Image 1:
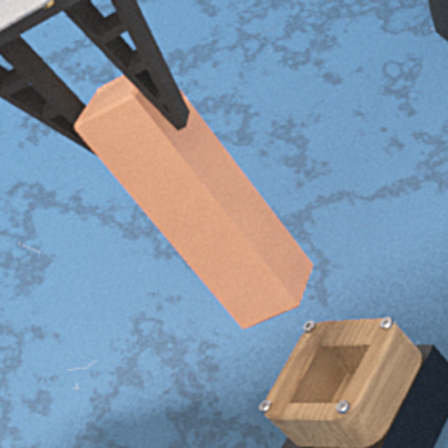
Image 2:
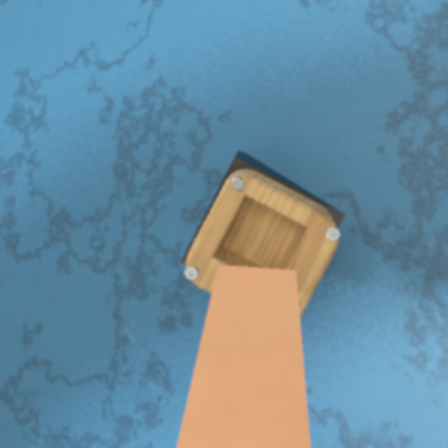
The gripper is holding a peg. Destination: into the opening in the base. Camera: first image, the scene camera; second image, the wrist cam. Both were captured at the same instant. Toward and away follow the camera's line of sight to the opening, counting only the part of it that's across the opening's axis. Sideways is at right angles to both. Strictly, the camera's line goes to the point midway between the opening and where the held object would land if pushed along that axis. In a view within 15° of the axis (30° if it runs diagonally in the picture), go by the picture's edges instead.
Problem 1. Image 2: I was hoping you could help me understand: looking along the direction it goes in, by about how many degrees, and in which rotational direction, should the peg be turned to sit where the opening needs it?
23° clockwise

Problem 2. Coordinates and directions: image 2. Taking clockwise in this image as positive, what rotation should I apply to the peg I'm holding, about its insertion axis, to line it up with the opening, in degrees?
+23°

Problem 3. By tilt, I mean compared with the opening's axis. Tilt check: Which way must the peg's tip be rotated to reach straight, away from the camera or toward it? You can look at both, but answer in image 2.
The tip must be rotated 8° away from the camera.

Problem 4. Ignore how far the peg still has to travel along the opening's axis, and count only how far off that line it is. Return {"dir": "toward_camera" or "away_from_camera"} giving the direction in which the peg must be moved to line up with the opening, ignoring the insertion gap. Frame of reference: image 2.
{"dir": "toward_camera"}
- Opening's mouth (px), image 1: (328, 372)
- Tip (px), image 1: (279, 298)
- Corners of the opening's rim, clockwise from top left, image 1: (318, 344), (369, 343), (338, 401), (287, 401)
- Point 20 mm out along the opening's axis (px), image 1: (301, 344)
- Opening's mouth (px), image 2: (260, 243)
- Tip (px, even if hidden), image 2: (254, 301)
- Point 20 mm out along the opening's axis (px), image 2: (259, 257)
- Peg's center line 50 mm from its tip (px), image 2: (248, 394)
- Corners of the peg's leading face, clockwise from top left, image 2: (221, 266), (292, 271), (287, 336), (217, 331)
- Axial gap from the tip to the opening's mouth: 39.1 mm
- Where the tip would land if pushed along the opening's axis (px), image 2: (256, 267)
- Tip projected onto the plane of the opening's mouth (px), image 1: (332, 353)

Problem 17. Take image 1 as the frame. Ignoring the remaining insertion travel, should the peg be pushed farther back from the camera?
No.

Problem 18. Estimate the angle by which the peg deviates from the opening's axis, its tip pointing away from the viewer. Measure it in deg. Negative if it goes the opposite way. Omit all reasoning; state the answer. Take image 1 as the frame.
-6

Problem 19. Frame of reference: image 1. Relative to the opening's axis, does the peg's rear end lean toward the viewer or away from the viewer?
Away
